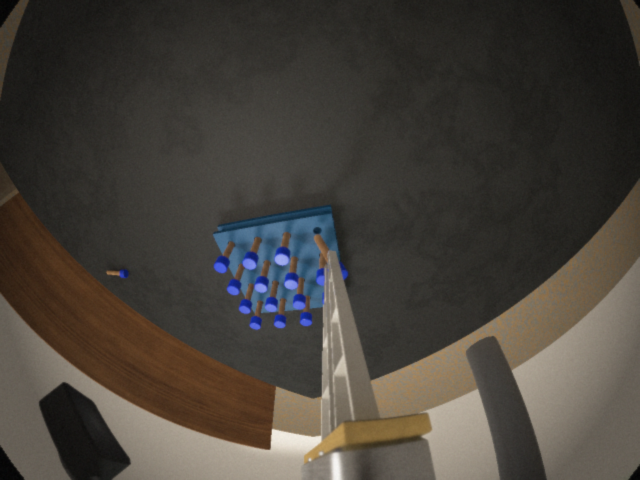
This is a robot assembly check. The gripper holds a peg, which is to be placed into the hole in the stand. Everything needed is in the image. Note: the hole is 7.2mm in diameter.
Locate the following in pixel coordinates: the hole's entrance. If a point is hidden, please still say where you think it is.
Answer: (317, 230)
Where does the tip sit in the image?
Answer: (317, 237)
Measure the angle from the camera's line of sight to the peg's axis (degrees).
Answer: 43.5 deg
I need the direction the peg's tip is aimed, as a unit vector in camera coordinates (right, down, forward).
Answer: [-0.38, -0.59, 0.71]
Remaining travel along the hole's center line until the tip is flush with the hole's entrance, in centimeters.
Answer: 1.1 cm
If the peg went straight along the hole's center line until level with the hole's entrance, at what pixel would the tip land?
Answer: (317, 229)
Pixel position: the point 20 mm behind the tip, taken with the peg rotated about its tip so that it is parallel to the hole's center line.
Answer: (316, 252)
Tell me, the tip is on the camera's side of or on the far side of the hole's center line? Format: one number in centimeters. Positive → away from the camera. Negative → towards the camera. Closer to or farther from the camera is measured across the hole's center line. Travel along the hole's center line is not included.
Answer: -0.1
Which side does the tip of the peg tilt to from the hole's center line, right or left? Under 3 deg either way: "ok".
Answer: Left
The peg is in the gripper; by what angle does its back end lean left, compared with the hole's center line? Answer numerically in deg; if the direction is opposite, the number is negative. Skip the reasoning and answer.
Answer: -21.3
